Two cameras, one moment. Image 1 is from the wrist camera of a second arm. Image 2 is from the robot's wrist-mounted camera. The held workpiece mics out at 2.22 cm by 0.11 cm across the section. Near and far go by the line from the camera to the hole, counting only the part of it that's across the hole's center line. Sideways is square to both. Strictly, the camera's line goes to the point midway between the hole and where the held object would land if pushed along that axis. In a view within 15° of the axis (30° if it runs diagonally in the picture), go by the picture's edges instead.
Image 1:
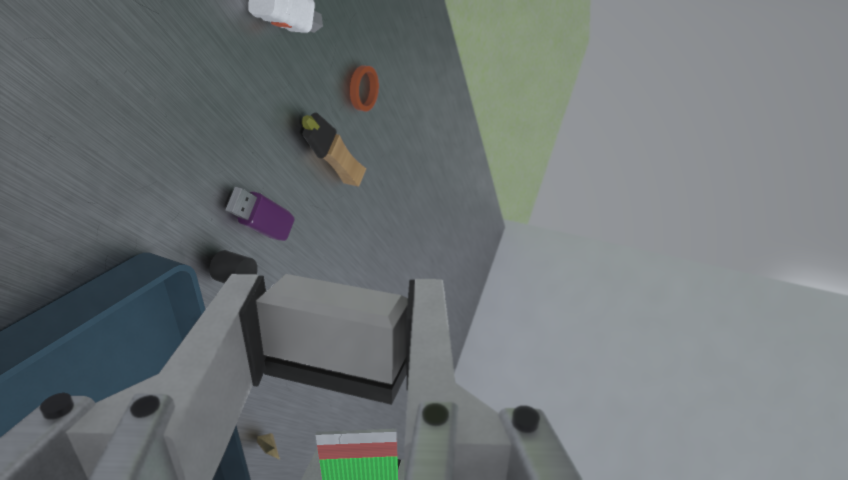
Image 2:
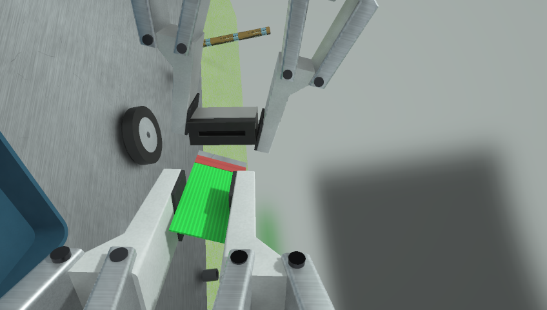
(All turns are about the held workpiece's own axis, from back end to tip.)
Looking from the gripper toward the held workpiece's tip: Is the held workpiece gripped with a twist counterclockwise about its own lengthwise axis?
no
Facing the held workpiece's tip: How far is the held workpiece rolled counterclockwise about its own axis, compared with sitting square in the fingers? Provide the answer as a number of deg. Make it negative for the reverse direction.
16.0
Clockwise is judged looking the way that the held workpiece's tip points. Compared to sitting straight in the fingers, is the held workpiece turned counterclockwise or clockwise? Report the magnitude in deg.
clockwise, 16.0°
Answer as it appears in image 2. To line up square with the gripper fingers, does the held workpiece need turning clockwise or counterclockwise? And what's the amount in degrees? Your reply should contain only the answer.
counterclockwise, 16.0°
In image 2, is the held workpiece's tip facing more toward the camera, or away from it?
away
